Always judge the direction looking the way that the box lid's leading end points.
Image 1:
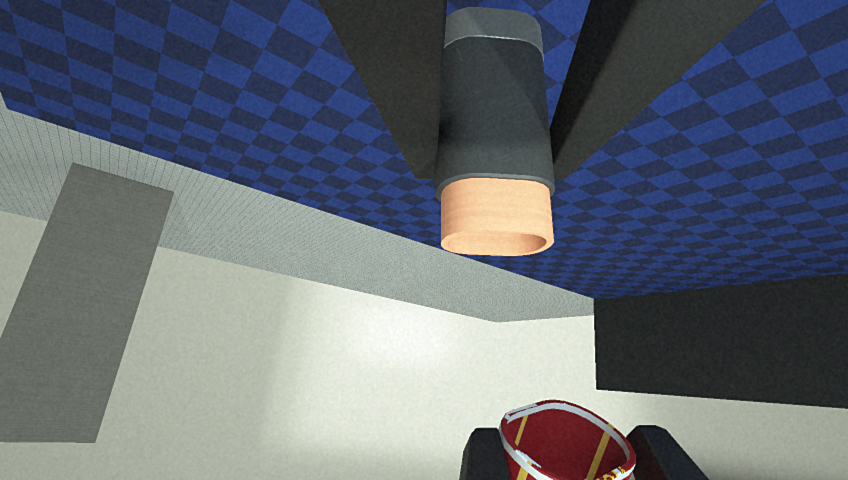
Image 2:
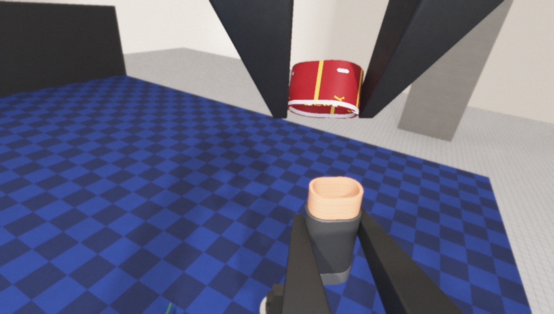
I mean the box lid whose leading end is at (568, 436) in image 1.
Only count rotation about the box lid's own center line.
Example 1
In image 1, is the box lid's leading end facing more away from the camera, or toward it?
toward
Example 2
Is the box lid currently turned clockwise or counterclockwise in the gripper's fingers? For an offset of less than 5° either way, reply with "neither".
clockwise
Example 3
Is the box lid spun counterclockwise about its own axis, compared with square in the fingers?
no
